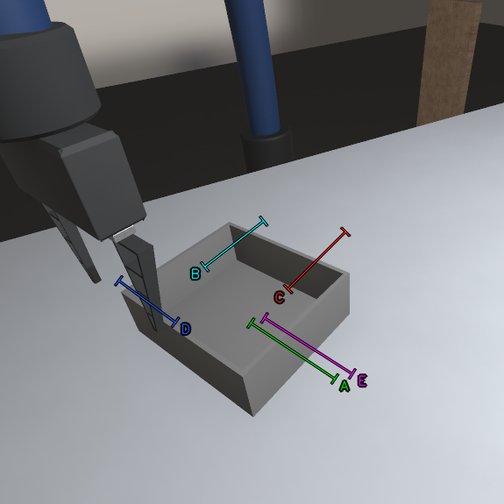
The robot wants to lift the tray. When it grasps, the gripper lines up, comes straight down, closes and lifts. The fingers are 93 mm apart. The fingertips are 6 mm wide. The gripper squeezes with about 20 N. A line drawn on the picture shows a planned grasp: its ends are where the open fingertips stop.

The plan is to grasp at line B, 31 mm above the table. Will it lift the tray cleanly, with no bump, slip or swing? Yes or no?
Yes
